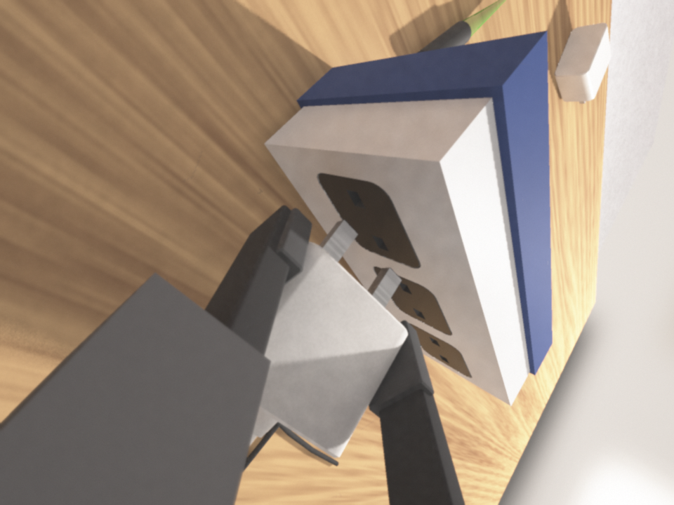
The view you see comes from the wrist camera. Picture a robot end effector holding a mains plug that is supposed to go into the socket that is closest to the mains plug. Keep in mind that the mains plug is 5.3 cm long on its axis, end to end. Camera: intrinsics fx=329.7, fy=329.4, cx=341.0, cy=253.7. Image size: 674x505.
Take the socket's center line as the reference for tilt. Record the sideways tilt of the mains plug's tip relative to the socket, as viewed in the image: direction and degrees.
Left, 4°

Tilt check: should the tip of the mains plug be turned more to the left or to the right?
right

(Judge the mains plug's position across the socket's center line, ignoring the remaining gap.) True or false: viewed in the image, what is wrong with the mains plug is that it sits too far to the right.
True

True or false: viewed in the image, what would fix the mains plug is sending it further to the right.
False

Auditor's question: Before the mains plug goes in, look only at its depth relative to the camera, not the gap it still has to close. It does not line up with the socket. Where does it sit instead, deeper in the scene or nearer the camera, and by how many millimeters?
Nearer the camera, 5.6 mm

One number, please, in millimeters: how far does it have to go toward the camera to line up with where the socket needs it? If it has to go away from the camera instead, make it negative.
-5.6 mm

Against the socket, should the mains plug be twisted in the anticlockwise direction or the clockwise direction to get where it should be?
clockwise

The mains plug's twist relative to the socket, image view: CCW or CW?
CCW

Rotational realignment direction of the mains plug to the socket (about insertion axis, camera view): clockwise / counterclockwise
clockwise

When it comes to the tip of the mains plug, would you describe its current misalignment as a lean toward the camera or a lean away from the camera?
Away
